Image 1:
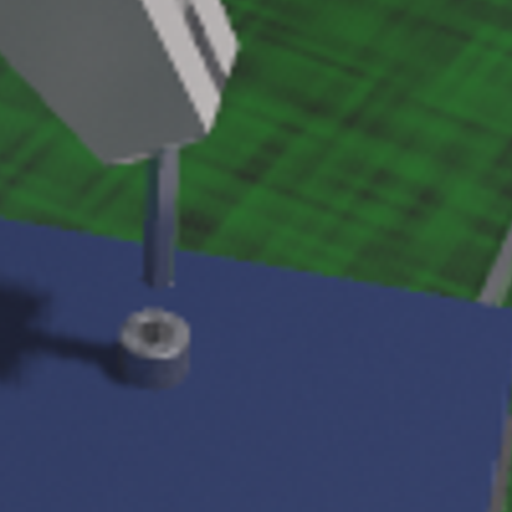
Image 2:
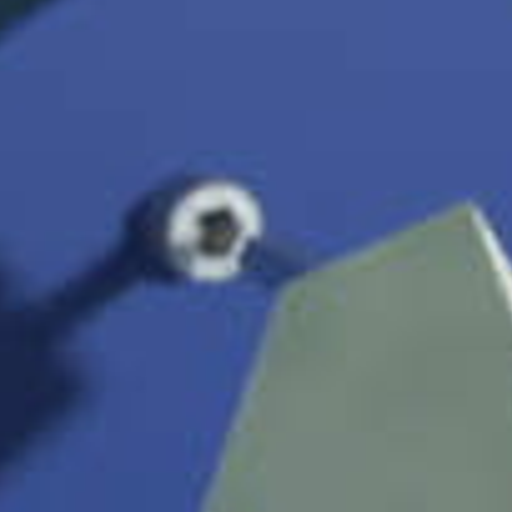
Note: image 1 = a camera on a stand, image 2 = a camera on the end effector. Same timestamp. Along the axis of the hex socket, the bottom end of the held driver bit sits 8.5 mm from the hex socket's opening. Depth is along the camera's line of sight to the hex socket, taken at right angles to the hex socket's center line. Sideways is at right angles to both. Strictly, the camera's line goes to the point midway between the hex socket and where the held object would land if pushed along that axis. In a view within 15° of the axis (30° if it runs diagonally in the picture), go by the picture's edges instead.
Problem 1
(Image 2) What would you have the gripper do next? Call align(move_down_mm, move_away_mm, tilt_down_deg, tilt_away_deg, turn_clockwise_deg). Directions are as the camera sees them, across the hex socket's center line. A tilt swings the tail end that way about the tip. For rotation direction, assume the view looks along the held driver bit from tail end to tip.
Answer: align(0.0, 0.0, 0, 0, 0)
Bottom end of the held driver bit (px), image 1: [157, 280]
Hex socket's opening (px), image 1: [155, 331]
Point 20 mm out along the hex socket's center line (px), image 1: [161, 209]
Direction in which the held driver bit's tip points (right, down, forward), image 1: [-0.08, 0.73, 0.68]
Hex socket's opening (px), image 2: [216, 233]
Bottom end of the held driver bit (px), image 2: [257, 254]
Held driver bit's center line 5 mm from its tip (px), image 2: [283, 268]
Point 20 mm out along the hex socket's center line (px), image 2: [319, 287]
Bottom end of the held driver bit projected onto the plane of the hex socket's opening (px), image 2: [216, 233]
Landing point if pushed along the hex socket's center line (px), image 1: [155, 331]
